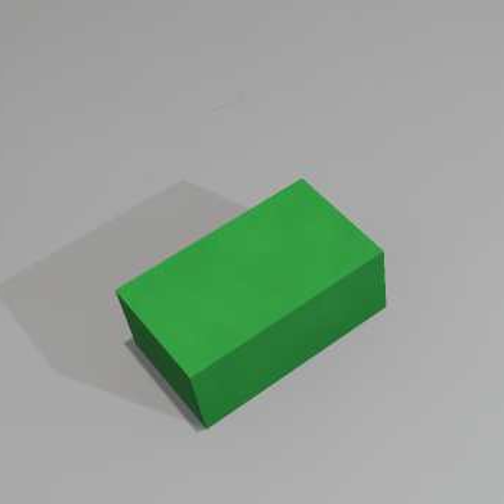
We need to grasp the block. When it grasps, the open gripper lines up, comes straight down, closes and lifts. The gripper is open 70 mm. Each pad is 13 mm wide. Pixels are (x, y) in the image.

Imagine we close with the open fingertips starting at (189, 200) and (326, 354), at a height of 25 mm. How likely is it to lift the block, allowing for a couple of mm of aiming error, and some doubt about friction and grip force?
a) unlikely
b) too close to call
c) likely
b
